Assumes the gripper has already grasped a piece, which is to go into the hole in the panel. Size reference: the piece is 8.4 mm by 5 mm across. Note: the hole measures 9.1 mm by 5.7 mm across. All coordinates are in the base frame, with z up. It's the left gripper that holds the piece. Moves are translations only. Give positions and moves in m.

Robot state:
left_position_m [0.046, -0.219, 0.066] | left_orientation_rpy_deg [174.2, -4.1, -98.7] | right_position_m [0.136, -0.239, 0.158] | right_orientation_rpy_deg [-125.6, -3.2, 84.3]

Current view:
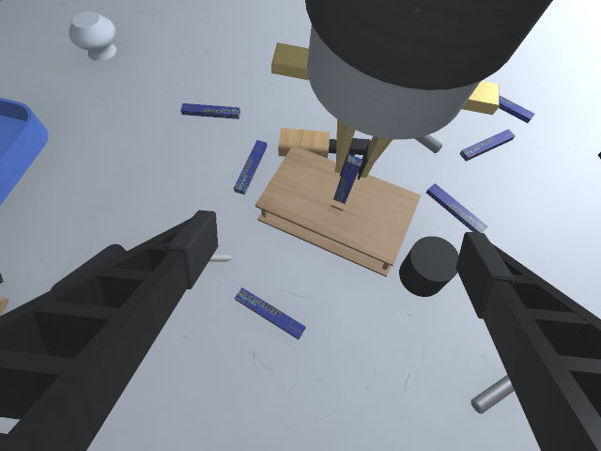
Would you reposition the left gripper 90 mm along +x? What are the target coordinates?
[0.136, -0.219, 0.066]
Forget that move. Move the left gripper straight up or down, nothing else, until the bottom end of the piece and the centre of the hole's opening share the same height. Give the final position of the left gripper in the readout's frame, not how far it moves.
[0.046, -0.219, 0.058]
